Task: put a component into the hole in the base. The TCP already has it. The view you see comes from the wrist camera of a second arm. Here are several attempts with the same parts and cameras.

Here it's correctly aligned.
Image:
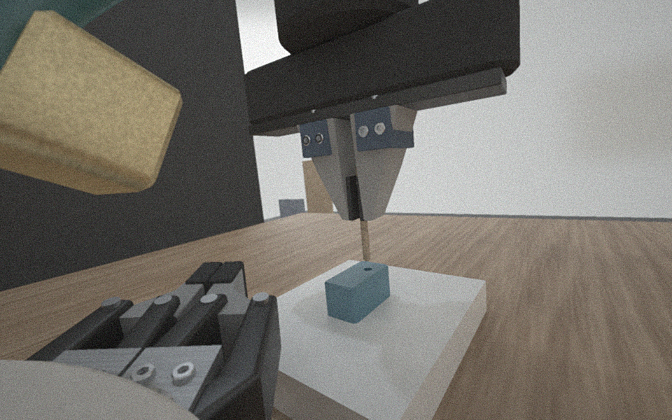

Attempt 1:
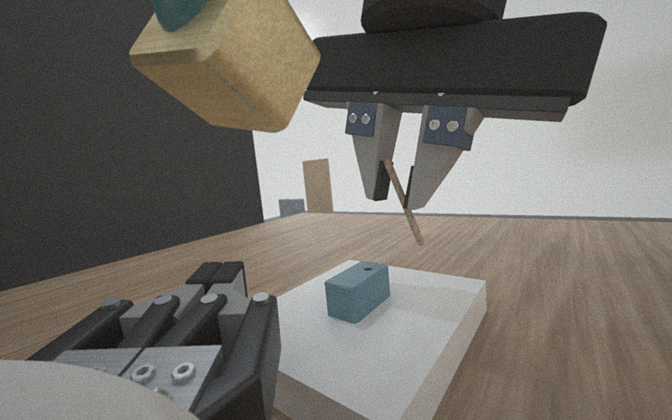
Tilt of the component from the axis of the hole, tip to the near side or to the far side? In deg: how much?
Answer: Near side, 2°

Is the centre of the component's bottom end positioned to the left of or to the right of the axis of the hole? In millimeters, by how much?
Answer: Right, 30.0 mm
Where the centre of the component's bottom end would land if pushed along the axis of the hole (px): (422, 260)
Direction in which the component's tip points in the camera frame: [0.39, 0.92, 0.05]

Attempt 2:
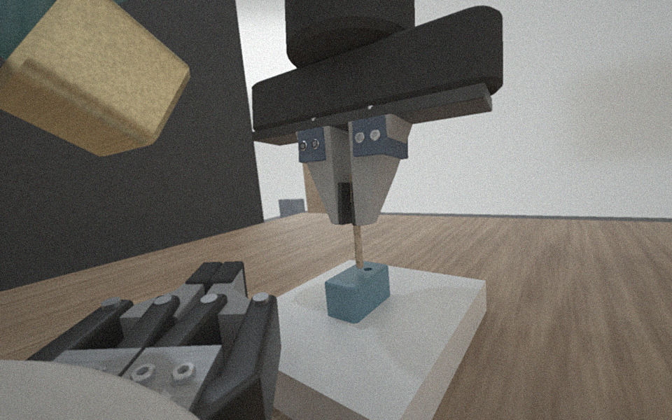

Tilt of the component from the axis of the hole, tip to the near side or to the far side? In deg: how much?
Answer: Near side, 15°

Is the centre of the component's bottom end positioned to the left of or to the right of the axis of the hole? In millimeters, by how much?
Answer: Left, 4.1 mm
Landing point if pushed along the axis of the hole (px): (360, 272)
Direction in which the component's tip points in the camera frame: [0.07, 0.99, -0.12]

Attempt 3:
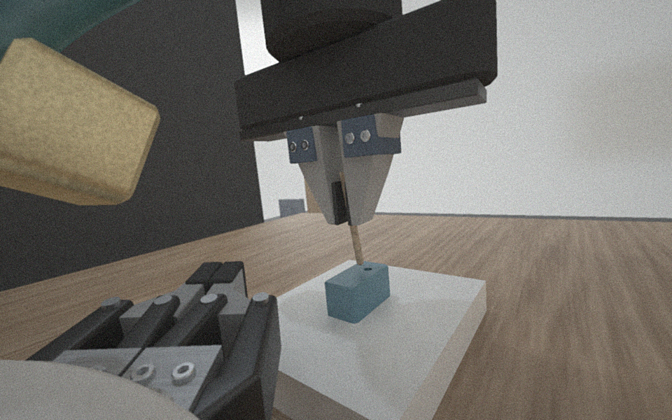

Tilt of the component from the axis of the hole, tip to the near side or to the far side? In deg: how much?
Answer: Near side, 3°

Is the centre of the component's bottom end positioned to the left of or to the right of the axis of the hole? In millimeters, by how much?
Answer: Left, 3.6 mm
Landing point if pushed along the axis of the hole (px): (361, 269)
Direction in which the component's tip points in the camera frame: [0.19, 0.98, 0.08]

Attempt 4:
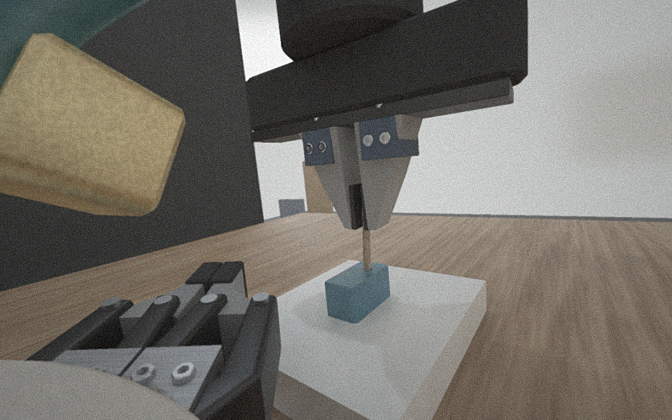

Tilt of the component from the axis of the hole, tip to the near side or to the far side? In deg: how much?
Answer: Near side, 2°

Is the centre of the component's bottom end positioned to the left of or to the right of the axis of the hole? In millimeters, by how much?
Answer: Left, 0.4 mm
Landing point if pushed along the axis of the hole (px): (367, 271)
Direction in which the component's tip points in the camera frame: [0.03, 0.99, 0.11]

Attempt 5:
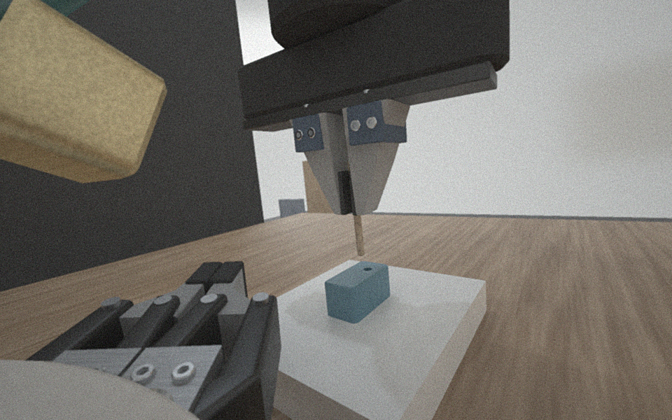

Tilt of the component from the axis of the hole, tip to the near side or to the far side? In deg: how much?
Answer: Near side, 1°

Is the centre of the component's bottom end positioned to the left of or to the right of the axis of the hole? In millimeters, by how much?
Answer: Left, 2.8 mm
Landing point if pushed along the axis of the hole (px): (362, 269)
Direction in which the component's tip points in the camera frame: [0.11, 0.99, 0.12]

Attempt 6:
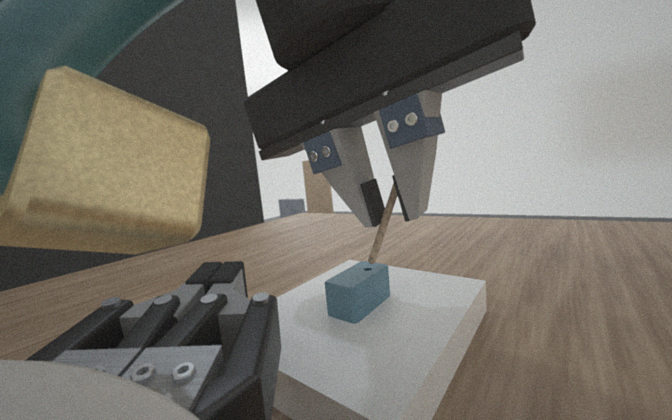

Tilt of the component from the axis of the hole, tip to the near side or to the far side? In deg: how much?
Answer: Far side, 1°

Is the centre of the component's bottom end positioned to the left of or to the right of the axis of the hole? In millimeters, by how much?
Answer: Right, 1.9 mm
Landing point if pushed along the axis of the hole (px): (371, 270)
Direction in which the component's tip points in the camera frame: [-0.28, 0.94, 0.17]

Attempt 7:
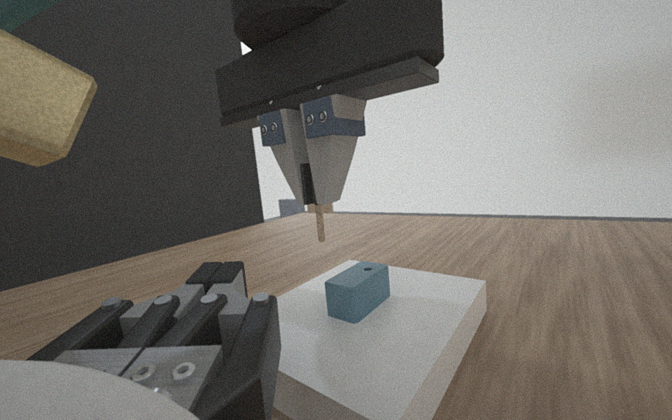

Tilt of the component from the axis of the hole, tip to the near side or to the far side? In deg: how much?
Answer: Far side, 5°

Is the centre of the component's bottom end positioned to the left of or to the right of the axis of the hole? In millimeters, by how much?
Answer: Left, 24.1 mm
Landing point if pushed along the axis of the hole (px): (324, 264)
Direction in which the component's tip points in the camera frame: [0.07, 0.97, 0.23]
